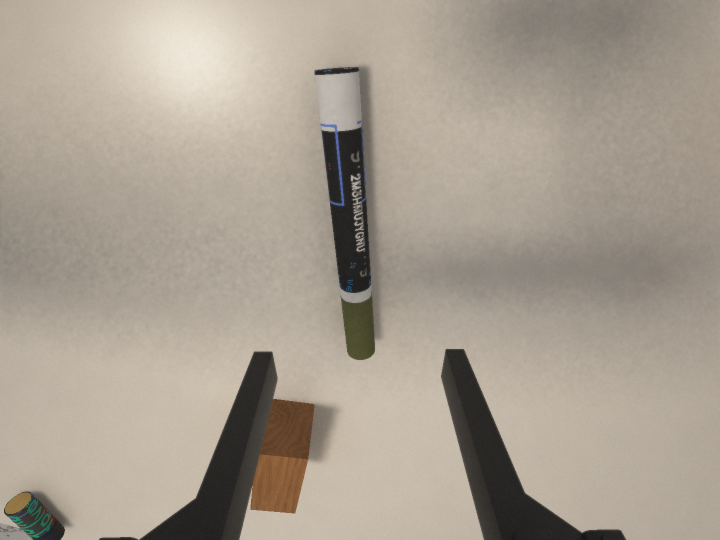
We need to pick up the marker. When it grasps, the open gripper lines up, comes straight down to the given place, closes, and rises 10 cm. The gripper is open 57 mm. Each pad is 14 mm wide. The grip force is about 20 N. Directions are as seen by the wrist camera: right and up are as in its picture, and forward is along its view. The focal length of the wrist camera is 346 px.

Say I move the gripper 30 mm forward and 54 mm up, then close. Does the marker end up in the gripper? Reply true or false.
false

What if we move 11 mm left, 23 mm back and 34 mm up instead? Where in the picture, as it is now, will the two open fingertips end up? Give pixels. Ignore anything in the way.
(214, 263) and (422, 261)

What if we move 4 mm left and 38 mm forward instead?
(286, 342) and (413, 340)
